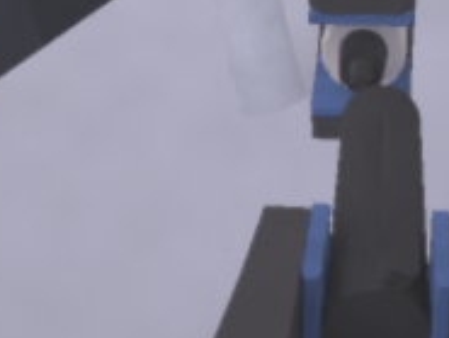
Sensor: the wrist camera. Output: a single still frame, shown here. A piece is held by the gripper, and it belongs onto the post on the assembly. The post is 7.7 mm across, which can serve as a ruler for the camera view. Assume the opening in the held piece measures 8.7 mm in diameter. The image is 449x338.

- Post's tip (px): (359, 84)
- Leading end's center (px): (381, 120)
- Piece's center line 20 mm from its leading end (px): (379, 190)
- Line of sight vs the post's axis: 22.0 degrees
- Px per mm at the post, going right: 6.9
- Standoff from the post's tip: 2 mm
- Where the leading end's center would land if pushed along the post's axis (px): (381, 114)
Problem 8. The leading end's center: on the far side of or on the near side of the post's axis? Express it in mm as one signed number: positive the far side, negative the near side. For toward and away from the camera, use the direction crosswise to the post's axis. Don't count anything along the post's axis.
4
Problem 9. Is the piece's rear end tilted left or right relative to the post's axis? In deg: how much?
Right, 0.8 degrees
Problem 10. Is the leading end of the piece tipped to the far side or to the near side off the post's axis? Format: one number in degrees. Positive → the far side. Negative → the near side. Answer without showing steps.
-1.6
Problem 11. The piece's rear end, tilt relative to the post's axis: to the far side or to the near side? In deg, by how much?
Far side, 1.6 degrees
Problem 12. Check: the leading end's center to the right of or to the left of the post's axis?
Right
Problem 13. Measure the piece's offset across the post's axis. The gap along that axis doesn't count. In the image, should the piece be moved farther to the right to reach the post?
No
